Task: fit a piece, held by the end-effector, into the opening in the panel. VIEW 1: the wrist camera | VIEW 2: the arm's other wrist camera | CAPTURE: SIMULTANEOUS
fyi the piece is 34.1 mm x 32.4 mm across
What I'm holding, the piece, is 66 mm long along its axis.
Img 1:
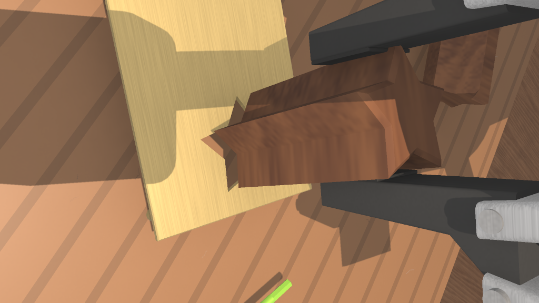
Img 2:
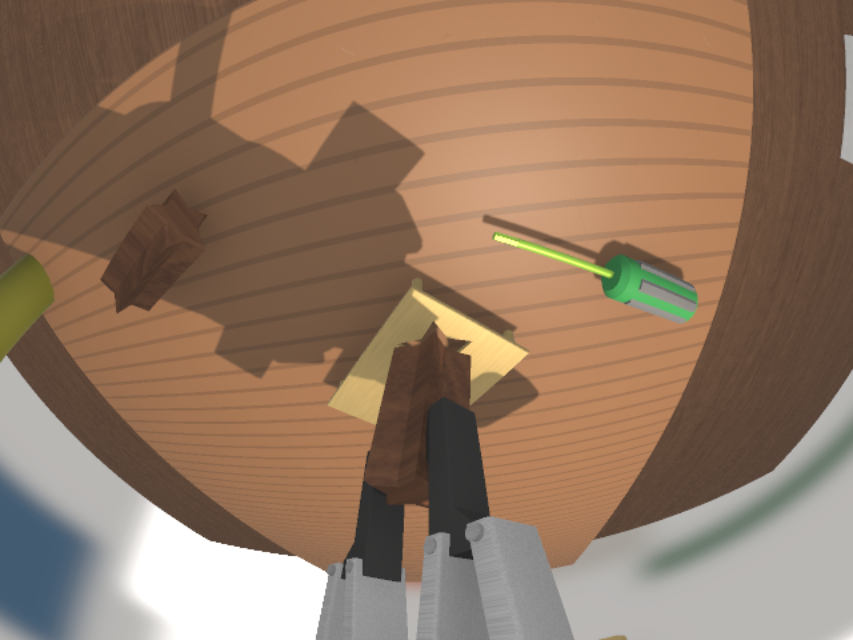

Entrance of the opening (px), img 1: (245, 145)
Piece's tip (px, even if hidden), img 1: (255, 143)
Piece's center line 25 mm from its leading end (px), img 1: (301, 134)
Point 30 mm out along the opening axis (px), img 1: (296, 144)
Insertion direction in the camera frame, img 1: [-0.56, 0.00, 0.83]
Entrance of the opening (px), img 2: (435, 351)
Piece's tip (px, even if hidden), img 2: (432, 358)
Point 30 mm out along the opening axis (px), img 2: (435, 402)
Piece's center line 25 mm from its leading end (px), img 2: (426, 402)
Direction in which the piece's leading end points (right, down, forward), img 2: [0.10, -0.64, 0.76]
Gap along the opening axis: 4.7 mm
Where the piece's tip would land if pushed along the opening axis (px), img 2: (432, 351)
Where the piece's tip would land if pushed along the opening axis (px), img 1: (248, 143)
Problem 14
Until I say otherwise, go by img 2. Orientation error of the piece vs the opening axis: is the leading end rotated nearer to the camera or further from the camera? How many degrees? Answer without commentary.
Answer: 3° nearer
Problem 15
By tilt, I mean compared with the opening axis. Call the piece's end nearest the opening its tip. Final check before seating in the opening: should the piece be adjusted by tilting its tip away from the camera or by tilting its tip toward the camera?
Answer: It should be adjusted by tilting its tip 3° away from the camera.
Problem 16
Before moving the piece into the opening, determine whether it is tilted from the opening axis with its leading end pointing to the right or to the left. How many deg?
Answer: 6° right
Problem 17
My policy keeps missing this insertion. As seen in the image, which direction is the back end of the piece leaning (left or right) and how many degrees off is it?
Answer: Left, 6 degrees
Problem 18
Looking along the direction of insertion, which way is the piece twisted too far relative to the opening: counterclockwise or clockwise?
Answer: clockwise
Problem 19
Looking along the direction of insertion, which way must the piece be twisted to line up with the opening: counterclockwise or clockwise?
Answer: counterclockwise
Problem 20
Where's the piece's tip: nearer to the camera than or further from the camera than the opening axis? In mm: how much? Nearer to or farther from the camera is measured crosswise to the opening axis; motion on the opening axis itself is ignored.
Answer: 0.4 mm nearer
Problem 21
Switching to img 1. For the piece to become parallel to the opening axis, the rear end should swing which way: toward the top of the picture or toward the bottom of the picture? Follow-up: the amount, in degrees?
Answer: 6° down
